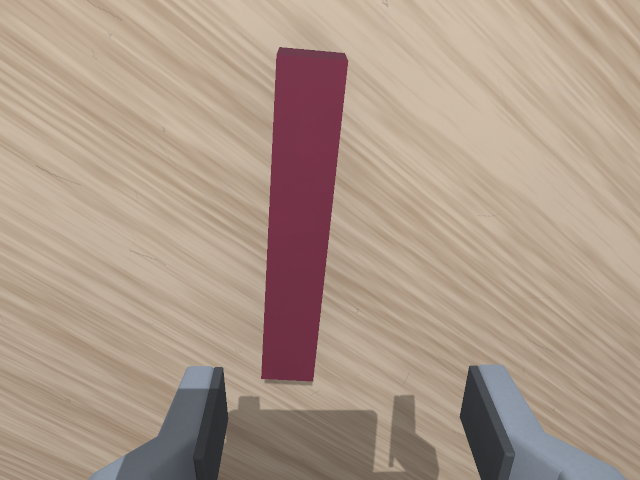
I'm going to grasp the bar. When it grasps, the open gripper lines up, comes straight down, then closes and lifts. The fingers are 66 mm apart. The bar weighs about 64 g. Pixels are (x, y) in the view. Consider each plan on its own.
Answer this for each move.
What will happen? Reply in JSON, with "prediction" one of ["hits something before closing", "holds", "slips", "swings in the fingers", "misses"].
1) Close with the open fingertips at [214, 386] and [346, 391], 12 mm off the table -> {"prediction": "misses"}
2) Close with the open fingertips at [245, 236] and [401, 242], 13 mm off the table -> {"prediction": "holds"}
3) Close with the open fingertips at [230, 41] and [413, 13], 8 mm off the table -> {"prediction": "slips"}
